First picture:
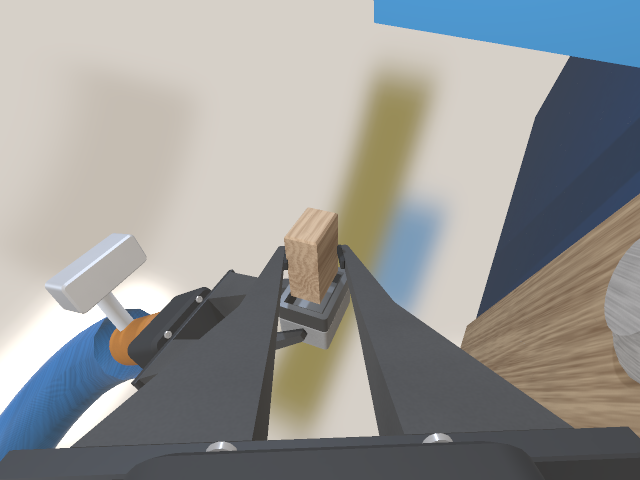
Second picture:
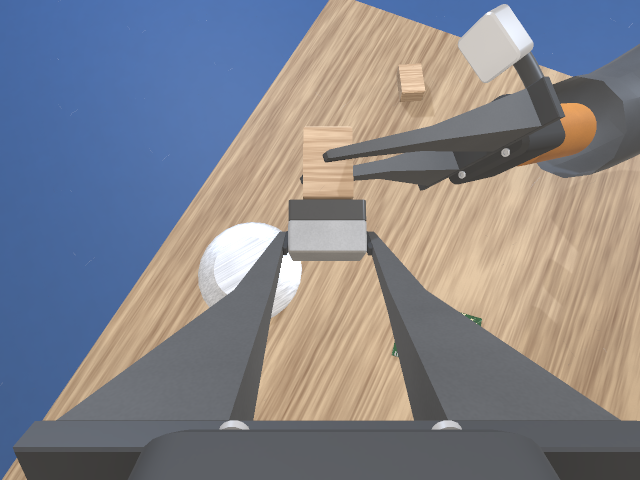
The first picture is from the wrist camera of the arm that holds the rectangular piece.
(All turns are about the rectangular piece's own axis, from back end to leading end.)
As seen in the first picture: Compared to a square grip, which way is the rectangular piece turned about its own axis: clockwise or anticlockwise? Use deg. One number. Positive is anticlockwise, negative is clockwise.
-25

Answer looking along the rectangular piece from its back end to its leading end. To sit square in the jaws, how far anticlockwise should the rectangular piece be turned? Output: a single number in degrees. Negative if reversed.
+25

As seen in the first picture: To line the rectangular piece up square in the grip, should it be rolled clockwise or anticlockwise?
Anticlockwise

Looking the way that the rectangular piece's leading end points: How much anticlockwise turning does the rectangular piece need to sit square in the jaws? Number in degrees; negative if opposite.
+25
